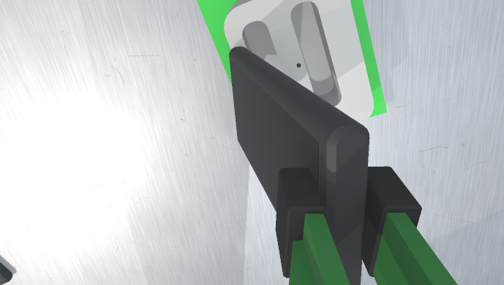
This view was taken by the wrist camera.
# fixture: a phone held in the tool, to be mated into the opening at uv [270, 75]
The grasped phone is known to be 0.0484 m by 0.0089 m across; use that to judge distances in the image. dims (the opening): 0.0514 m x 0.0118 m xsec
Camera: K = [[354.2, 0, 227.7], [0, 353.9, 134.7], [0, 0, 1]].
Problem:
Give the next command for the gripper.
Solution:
Swing the phone's rear end 14° left and 4° away from the camera, pivoting on its tip. Twist it 16° counterclockwise, as seen from its rear end. Shift the phone 13.7 mm right and 9.6 mm toward the camera. Then slide it straight in.

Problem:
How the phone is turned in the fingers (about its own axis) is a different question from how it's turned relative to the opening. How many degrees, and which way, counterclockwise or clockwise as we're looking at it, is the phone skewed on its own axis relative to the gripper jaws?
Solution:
5 degrees counterclockwise
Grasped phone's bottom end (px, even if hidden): (241, 97)
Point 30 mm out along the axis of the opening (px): (273, 98)
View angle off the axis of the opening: 18°
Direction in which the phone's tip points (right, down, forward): [-0.18, -0.37, 0.91]
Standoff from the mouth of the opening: 2.0 mm
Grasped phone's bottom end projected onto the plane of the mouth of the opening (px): (242, 95)
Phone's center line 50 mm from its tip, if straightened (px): (238, 148)
